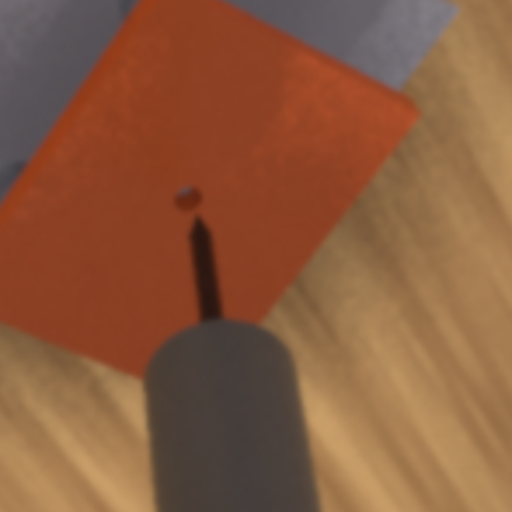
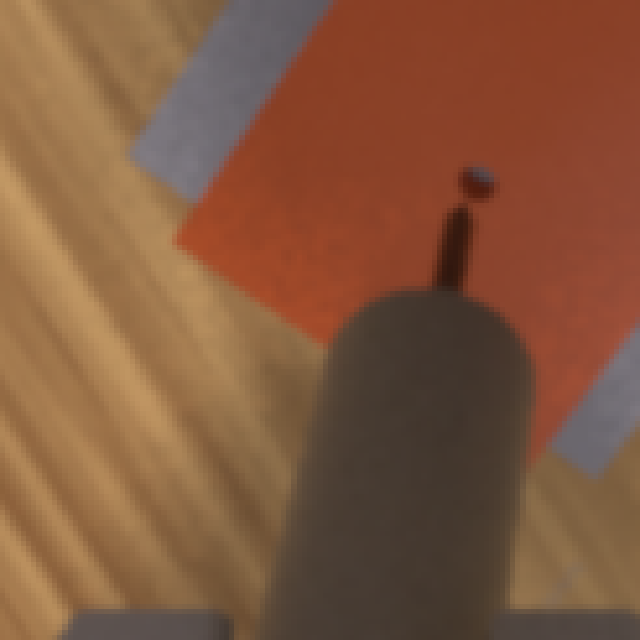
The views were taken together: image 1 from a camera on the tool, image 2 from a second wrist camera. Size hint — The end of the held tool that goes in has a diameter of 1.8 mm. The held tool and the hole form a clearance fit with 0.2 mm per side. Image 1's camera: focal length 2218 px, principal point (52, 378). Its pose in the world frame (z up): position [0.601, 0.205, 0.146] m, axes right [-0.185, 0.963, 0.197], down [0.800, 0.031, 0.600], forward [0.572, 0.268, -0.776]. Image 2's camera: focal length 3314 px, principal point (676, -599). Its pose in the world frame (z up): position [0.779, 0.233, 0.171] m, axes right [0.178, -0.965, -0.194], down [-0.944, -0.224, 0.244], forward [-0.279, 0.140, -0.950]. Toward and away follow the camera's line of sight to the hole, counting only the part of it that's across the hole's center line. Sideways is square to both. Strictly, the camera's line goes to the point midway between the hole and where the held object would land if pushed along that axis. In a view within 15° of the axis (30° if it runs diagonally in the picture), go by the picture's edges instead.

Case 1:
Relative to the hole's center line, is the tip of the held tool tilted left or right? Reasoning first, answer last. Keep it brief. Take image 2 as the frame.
Tip at (463, 203)
30 mm back along its center line: (406, 502)
If it were straight, that would be at (297, 511)
The difference has a component of 91.0 px right
At about 21.77 px/mm, that's 91.0 / 21.77 = 4.2 mm
Its tail end leans asin(4.2 / 30) = 8° that way, so its tip points left
=> left

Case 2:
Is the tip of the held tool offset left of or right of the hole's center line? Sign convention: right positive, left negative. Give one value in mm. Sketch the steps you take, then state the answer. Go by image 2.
Tip at (463, 203), hole at (476, 183)
Gap along the axis ≈ 2.3 mm
Pushed straight in, it lands at (474, 183)
Its miss has a component of 2.2 px left
Scale that way ≈ 18.07 px/mm
Offset = 2.2 / 18.07 = 0.1 mm
=> -0.1

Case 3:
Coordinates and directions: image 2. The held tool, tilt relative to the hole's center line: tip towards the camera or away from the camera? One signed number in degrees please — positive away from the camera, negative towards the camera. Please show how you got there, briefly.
If it were straight, the held tool would be seen about 32° from end-on
It's seen about 27° from end-on
Its tail end leans 32 - 27 = 5° towards the camera, so its tip points away from the camera
=> 5

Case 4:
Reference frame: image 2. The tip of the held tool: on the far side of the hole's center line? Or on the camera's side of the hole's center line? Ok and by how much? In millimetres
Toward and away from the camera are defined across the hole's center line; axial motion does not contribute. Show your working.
Image 2: tip at (463, 203), hole at (476, 183)
Image 1: tip at (197, 215), hole at (188, 199)
Let g be the gap along the axis, d the offset away from image 2's camera, and s the offset to the right in image 2
s ≈ -0.1 mm
In image 2 it looks 1.3 mm out along the axis: 0.52 g + 0.86 d = 1.3
In image 1 it looks 1.4 mm out along the axis: 0.59 g - 0.53 d - 0.61 s = 1.4
Solving: g = 2.4 mm, d = 0.1 mm
=> far side, 0.1 mm

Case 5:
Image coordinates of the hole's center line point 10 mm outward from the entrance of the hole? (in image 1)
(221, 273)

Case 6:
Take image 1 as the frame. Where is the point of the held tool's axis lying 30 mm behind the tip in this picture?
(234, 482)

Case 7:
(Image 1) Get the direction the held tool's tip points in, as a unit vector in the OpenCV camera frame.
[-0.03, -0.63, 0.77]

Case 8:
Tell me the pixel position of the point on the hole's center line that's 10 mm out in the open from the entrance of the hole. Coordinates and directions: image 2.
(429, 272)

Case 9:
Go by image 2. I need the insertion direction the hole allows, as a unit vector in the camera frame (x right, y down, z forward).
[0.19, -0.24, 0.95]

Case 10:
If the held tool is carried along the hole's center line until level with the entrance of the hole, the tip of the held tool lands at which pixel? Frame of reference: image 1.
(190, 199)

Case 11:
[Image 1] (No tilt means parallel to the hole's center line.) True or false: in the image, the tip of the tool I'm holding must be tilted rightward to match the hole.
False

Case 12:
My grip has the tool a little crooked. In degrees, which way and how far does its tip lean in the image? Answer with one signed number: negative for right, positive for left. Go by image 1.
-10°
